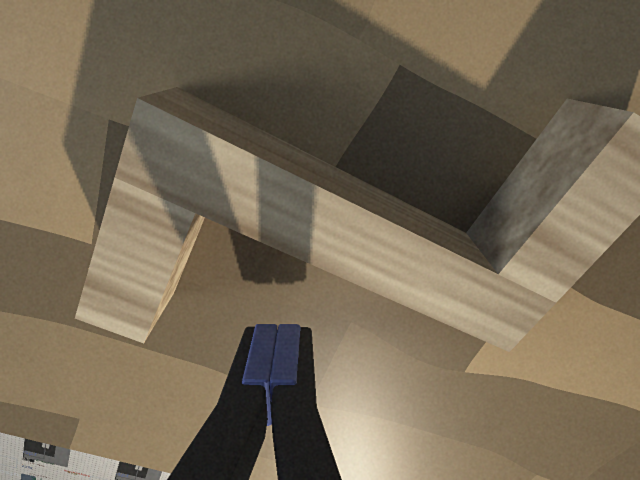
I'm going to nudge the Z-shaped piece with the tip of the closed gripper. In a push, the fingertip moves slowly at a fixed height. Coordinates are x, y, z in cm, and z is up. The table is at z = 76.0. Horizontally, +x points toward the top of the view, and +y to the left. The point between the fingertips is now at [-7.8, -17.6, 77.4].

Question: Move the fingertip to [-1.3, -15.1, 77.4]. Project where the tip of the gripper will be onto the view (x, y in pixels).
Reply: [172, 148]

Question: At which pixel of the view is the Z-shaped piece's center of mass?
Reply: [349, 224]

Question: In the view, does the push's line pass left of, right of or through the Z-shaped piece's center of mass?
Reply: Left of it

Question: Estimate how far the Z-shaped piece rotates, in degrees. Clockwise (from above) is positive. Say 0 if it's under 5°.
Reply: 20

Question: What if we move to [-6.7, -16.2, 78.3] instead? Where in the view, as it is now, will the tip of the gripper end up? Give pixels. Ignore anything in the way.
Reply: [229, 337]

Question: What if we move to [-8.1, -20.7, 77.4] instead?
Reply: [373, 350]

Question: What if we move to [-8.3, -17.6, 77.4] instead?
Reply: [279, 356]

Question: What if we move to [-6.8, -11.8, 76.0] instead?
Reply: [119, 295]
